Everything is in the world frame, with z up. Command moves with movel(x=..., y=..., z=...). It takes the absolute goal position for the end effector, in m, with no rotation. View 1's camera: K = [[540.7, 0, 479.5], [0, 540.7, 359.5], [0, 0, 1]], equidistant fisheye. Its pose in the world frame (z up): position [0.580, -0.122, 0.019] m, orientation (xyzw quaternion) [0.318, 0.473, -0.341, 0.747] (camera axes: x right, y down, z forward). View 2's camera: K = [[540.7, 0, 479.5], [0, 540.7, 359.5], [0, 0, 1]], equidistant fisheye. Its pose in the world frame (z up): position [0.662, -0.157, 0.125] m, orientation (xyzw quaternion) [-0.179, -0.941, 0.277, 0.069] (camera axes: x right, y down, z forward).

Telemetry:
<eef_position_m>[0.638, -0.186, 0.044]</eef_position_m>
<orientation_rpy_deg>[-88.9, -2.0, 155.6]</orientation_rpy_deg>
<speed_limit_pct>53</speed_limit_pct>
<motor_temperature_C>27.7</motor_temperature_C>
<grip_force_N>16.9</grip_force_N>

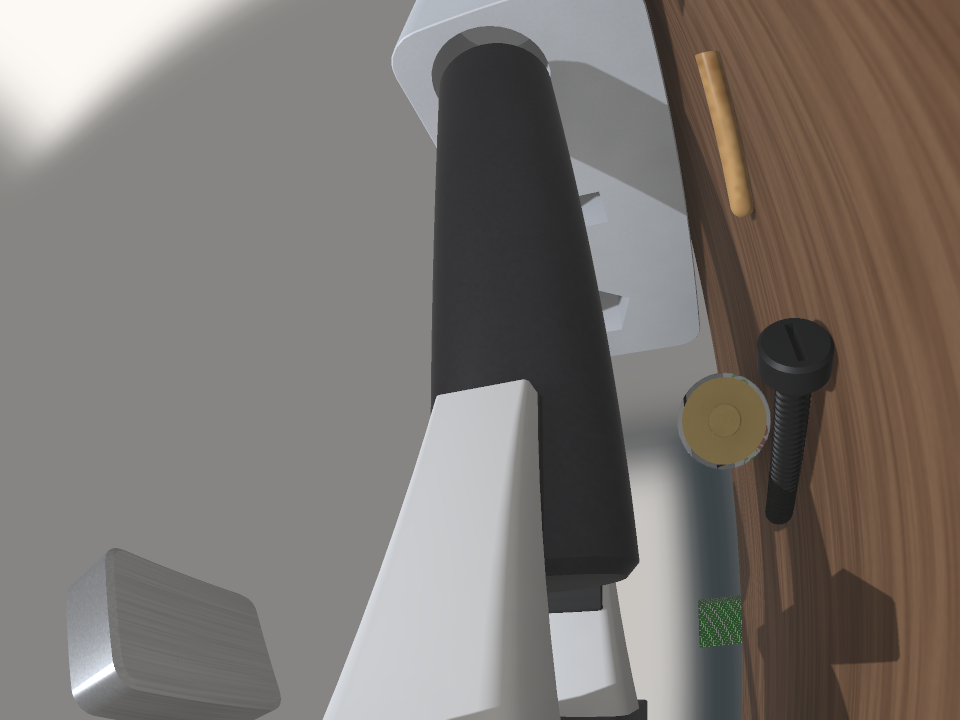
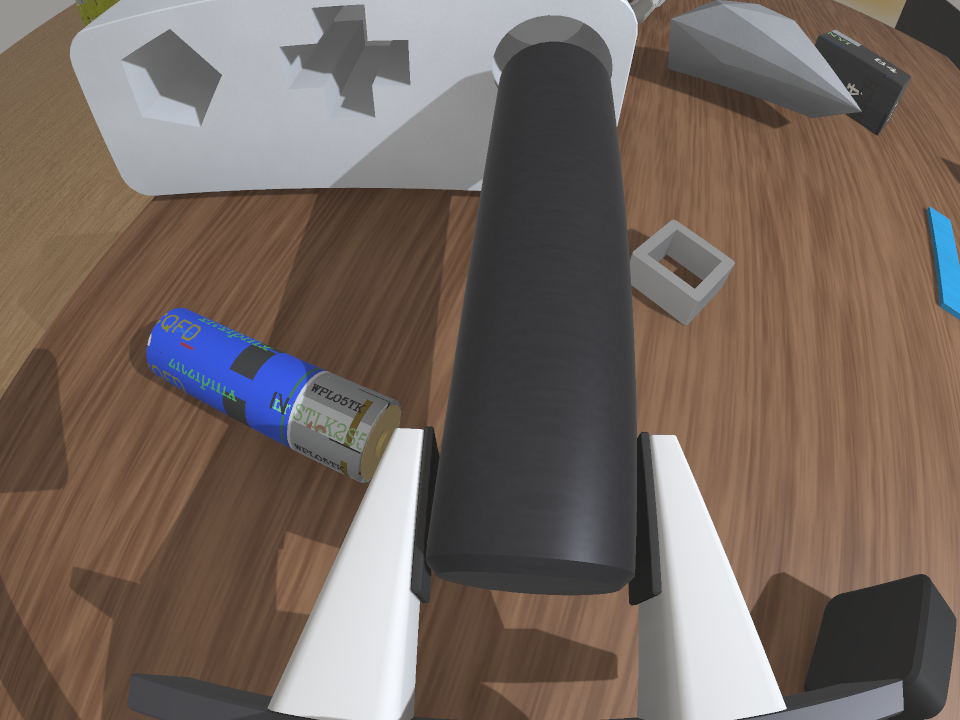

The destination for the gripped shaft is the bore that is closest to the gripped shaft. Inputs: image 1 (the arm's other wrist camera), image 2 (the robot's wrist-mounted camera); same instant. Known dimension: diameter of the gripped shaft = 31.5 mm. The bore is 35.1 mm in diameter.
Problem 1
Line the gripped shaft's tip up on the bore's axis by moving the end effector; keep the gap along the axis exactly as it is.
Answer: movel(x=0.638, y=-0.186, z=0.046)
